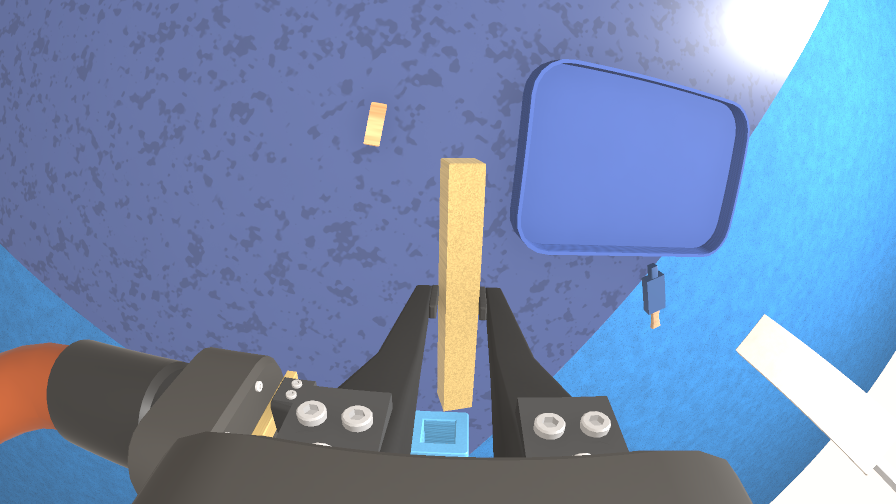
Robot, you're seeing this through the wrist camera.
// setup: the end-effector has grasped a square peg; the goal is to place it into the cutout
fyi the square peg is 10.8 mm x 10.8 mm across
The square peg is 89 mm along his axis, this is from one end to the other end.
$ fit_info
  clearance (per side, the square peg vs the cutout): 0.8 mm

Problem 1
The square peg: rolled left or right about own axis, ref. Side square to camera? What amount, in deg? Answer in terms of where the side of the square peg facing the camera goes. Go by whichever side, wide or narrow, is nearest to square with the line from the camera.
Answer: Right, 16°
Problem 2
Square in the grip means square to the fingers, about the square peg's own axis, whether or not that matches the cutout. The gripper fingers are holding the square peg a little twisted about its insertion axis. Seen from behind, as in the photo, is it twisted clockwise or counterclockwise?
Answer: Counterclockwise
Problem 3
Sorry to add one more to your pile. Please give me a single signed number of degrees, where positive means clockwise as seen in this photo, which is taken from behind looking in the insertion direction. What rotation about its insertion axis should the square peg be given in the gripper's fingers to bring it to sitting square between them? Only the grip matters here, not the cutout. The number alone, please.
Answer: 16
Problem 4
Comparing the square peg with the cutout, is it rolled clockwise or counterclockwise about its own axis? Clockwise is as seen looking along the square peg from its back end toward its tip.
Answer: Counterclockwise
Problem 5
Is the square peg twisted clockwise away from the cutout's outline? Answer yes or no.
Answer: No
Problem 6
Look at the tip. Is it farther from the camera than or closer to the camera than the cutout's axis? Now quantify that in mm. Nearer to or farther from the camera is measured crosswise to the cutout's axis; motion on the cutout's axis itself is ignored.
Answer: Farther, 6.7 mm
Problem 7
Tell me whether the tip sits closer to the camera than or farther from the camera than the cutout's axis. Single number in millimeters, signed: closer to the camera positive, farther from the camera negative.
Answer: -6.7
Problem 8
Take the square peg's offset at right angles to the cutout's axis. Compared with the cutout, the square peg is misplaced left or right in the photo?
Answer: Right
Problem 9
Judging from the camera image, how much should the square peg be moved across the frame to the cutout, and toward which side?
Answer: 5.8 mm toward the left
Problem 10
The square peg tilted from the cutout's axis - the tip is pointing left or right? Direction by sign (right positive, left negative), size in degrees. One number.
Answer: -1
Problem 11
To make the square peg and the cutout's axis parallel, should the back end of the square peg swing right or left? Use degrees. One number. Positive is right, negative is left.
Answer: -1
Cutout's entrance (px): [438, 430]
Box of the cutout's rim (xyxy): [421, 419, 455, 443]
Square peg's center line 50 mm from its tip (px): [458, 282]
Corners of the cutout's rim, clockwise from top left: [423, 419], [455, 420], [454, 443], [421, 441]
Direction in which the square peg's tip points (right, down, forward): [-0.02, 0.93, 0.37]
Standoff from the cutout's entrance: 10.0 mm
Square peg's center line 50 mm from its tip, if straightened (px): [457, 282]
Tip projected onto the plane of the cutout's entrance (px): [453, 419]
